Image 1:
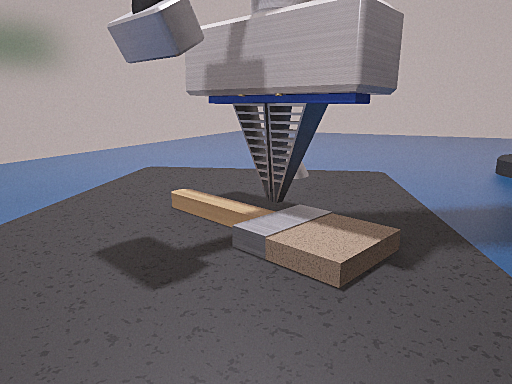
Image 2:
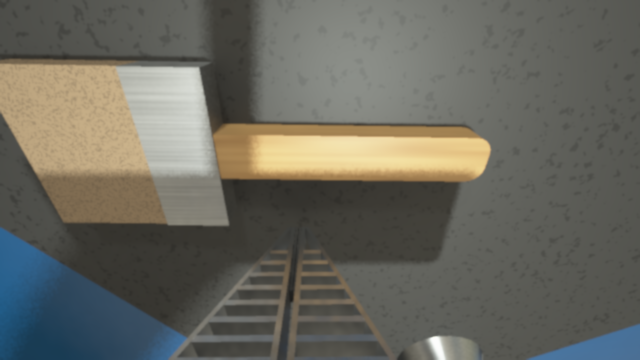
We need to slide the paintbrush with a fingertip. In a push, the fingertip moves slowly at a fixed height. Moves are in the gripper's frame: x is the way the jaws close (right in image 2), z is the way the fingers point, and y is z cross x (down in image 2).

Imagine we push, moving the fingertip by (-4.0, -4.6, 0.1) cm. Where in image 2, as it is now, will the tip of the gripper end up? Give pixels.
(186, 138)

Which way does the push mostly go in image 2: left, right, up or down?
left

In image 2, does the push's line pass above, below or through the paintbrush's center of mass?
Through it

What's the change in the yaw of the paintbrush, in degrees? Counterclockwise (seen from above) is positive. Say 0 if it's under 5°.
0
